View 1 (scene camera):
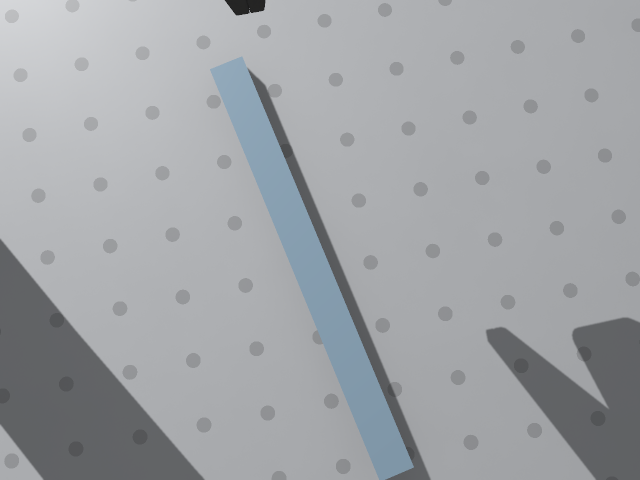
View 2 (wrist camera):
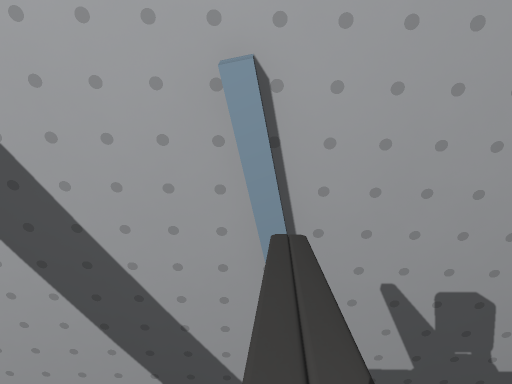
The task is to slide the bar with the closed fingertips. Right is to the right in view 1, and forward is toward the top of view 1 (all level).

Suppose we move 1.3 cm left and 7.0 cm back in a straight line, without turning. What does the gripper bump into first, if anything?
Nothing
